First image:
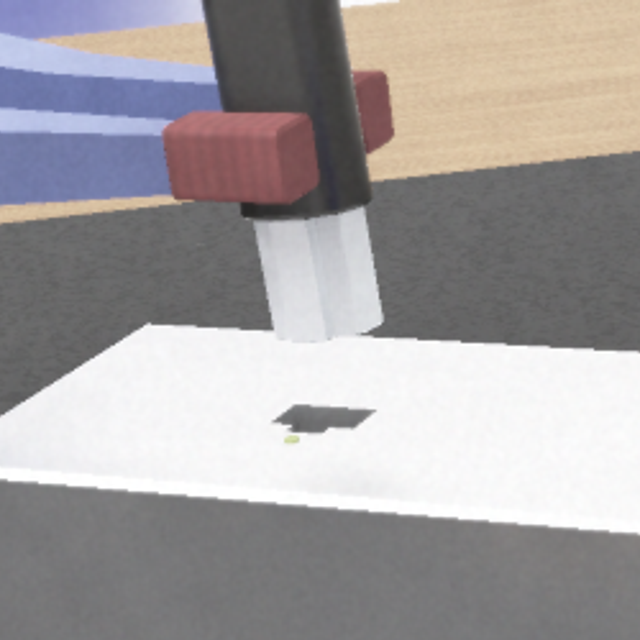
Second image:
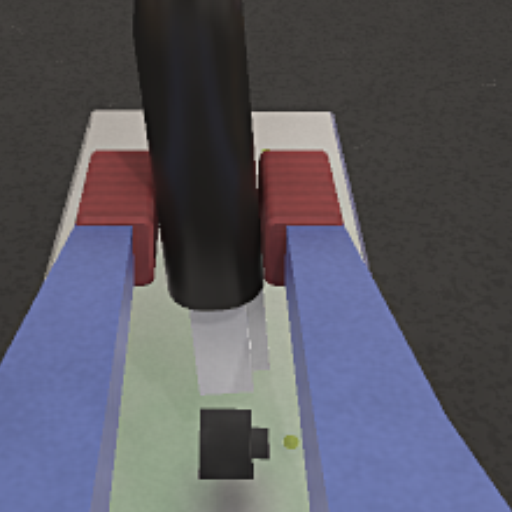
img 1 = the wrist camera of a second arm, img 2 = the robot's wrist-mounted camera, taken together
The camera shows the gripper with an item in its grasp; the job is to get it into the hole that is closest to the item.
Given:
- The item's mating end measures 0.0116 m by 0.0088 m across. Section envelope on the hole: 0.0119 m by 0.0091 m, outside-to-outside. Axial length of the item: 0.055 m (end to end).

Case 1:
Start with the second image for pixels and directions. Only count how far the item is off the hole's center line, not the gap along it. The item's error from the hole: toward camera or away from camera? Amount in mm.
Away from camera, 2.5 mm.
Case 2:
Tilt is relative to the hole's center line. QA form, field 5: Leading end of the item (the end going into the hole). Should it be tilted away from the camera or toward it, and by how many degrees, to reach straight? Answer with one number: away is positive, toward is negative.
-6°
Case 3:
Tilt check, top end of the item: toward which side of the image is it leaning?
Left
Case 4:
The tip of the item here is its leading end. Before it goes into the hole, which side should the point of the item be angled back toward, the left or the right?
It should be angled back toward the left.
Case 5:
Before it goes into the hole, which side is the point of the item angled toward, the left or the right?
It's angled toward the right.
